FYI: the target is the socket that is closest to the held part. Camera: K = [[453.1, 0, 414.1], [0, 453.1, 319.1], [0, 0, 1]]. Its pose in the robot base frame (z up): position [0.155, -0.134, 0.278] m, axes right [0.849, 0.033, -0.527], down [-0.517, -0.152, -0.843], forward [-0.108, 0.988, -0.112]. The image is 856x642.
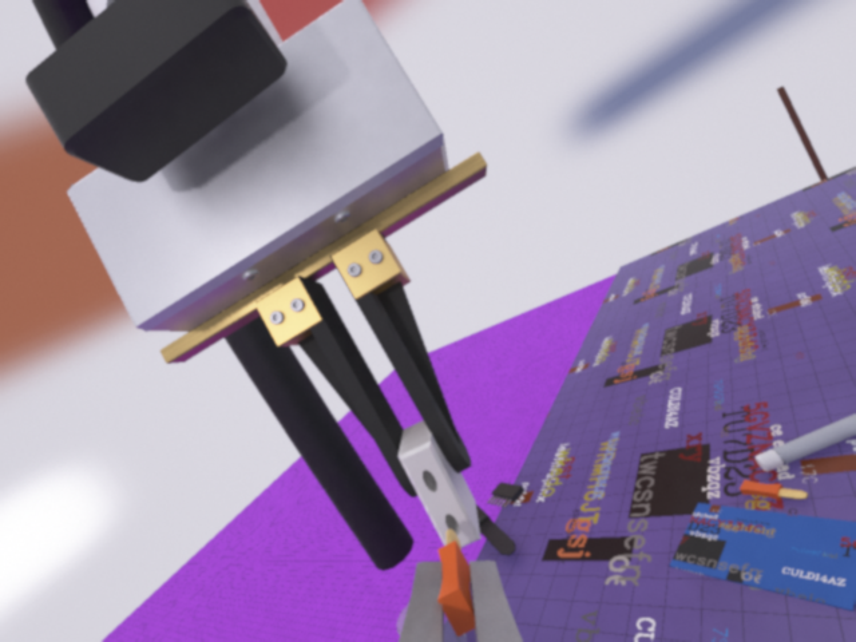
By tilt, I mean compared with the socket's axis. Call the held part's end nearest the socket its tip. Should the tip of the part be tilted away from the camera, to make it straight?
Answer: No
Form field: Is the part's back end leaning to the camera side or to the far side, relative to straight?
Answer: The back end leans 6° to the camera side.
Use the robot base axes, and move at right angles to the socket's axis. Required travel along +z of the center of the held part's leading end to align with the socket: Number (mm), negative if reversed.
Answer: 0.1
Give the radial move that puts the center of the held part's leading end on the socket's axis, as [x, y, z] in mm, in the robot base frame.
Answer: [0.0, 0.0, 0.1]
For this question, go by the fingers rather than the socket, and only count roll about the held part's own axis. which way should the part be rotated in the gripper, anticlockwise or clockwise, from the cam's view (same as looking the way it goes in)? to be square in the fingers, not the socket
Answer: clockwise
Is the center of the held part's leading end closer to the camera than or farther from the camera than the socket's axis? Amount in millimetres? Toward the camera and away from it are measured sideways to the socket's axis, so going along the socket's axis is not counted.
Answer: farther, 0.1 mm
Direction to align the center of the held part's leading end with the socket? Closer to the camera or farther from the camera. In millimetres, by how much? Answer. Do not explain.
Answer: closer, 0.1 mm
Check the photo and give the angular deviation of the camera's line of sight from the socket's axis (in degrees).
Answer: 31°
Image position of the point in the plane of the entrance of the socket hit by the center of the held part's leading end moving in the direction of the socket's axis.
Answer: [452, 525]
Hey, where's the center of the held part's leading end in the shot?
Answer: [453, 535]
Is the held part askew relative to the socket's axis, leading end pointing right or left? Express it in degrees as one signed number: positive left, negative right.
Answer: 0
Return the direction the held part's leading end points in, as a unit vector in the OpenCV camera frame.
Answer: [0.05, -0.02, 1.00]
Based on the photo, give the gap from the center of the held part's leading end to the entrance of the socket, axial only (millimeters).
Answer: 5.1 mm
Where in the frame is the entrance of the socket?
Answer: [452, 524]
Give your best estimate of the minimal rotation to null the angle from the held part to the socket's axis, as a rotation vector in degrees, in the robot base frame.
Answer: [5, 0, -3]
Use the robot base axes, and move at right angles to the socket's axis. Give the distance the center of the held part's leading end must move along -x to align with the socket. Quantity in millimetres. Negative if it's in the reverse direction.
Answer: 0.0
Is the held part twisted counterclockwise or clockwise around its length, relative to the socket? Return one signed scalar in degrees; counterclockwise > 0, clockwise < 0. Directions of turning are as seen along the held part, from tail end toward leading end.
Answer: 3
